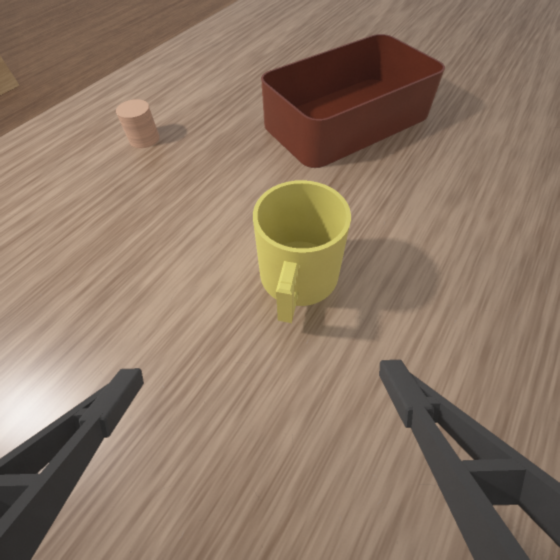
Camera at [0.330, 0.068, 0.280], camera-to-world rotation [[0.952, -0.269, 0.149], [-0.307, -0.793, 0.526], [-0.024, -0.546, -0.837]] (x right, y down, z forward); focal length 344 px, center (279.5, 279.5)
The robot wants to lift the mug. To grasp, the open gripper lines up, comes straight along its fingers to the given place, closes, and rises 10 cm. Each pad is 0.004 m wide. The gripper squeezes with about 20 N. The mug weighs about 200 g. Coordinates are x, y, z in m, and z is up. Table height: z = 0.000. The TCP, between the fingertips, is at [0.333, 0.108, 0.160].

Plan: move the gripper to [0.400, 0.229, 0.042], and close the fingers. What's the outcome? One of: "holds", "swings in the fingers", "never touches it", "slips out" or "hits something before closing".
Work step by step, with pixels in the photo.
Open fingertips: [258, 261] and [356, 258]
Their height above the table: 0.042 m
Way in: clear.
The fingers overlap it by 0.044 m from their tips.
Width at the pads: 0.068 m
Once gripped, the pads press on it about 30° from head-on.
Weight: about 200 g
Center of mass: [298, 255]
The pads can hold that.
Answer: holds
